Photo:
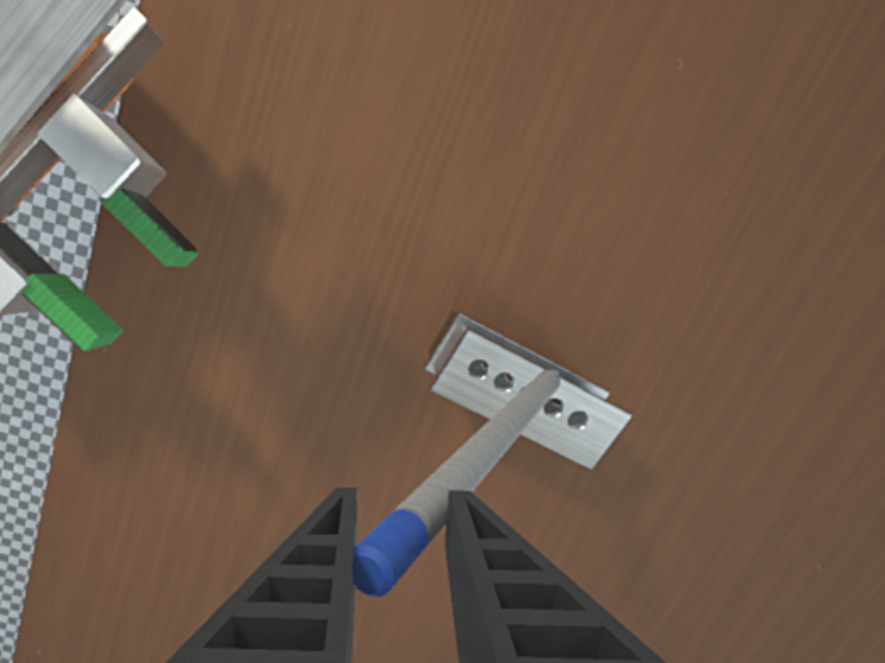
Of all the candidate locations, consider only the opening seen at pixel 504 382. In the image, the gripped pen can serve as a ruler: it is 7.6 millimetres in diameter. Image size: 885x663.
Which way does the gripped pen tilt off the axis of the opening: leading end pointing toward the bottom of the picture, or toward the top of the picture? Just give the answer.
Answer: Down

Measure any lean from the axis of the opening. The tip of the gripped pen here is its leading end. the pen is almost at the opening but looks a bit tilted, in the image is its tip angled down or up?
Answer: its tip is angled down.

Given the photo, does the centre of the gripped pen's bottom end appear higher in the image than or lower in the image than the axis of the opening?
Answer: Higher

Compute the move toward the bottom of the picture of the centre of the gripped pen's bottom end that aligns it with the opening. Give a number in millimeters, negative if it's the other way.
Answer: 18.8

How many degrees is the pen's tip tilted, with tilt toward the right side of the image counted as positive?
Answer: 28°

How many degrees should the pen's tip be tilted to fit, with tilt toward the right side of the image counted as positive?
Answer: -28°
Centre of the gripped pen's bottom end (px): (558, 370)
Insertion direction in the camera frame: [0.00, -0.34, 0.94]
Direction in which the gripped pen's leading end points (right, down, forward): [0.47, -0.16, 0.87]
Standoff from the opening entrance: 34.6 mm
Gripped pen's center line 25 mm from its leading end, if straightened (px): (583, 400)
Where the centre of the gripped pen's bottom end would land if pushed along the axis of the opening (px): (531, 339)
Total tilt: 29°
